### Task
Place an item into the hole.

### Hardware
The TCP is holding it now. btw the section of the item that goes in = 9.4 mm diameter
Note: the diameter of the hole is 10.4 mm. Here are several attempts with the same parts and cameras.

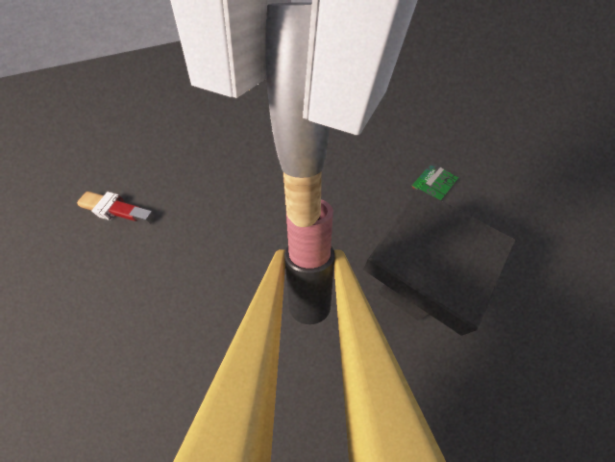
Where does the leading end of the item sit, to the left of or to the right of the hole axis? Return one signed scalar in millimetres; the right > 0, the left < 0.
-1.6

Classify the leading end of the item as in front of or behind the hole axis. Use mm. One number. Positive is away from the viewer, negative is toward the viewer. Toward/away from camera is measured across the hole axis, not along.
-4.3
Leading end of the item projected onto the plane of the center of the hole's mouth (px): [304, 219]

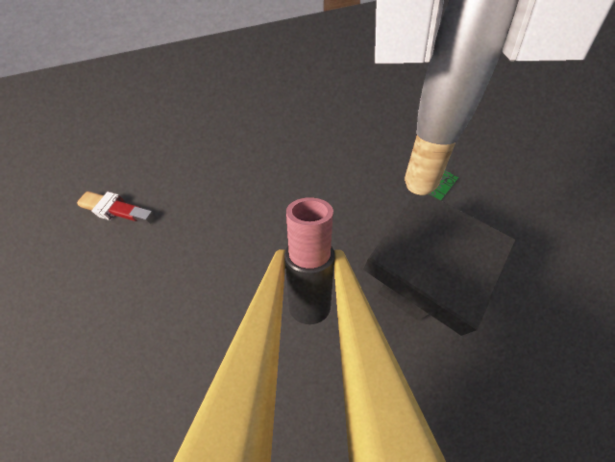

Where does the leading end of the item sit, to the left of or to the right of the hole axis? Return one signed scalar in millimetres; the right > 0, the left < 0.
30.2

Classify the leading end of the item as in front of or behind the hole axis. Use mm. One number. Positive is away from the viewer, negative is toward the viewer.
11.3
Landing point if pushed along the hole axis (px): [414, 202]

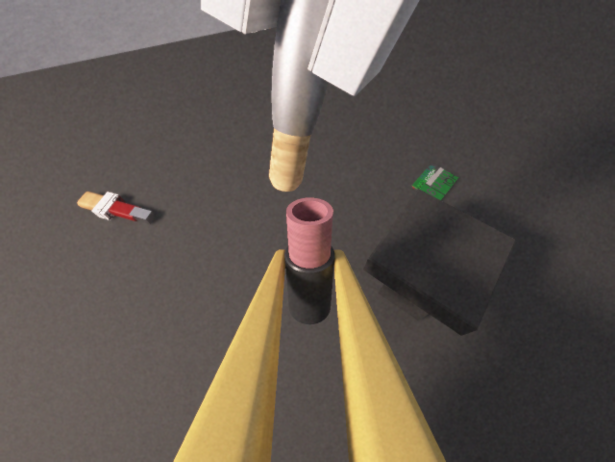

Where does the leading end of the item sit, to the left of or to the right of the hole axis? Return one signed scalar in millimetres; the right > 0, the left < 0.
-7.0

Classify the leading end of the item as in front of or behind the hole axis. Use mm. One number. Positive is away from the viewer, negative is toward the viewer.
3.6
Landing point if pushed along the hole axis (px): [286, 204]

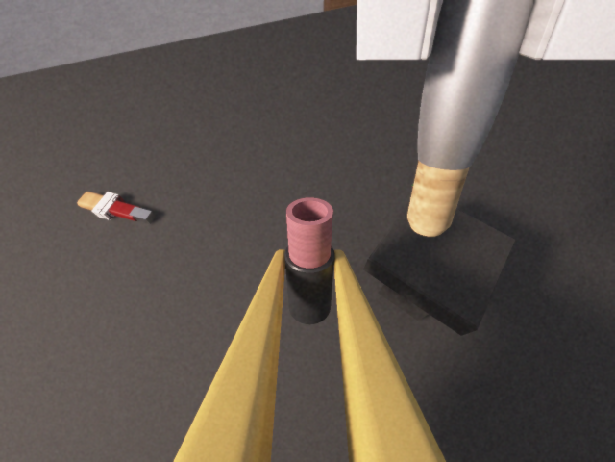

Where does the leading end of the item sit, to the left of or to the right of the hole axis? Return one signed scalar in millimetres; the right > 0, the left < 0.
30.1

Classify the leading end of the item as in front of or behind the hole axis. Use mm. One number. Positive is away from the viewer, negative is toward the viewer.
-9.5
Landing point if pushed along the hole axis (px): [419, 248]

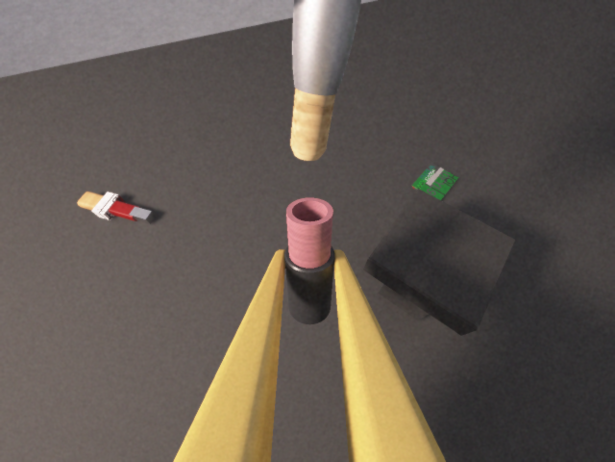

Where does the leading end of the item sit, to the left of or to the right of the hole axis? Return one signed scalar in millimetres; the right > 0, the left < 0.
-0.7

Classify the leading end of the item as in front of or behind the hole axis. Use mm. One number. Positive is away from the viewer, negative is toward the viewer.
3.5
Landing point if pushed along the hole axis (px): [307, 203]

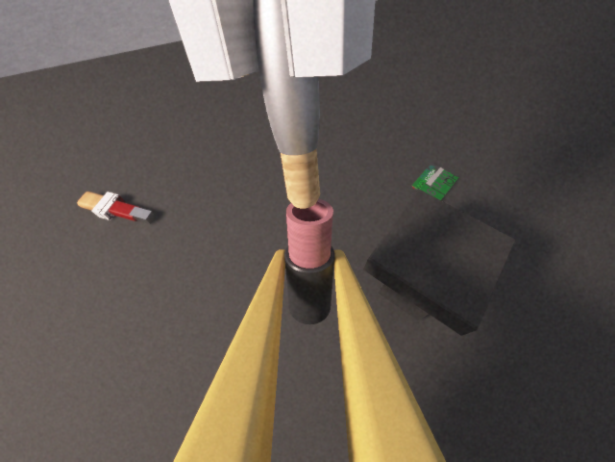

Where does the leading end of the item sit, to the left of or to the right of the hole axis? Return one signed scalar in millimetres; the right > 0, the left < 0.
-1.4

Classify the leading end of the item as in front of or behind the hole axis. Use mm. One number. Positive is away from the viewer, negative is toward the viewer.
1.3
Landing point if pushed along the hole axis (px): [304, 208]

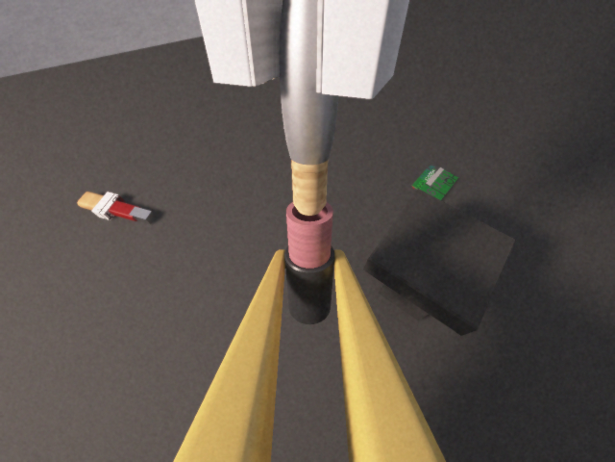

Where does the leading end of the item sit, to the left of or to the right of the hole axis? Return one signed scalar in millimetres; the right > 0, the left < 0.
0.0

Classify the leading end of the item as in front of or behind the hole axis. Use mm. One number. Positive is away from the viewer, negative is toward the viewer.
0.0
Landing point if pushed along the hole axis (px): [309, 210]

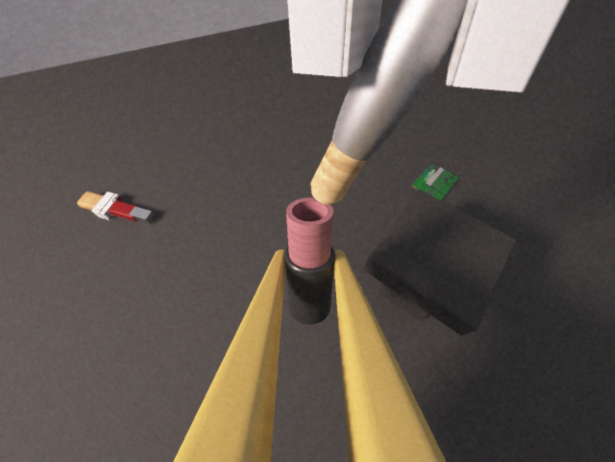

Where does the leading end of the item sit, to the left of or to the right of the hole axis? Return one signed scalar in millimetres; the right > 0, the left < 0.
3.9

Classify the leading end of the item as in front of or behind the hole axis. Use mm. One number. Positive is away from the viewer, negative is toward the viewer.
-1.8
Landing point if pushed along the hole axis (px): [323, 214]
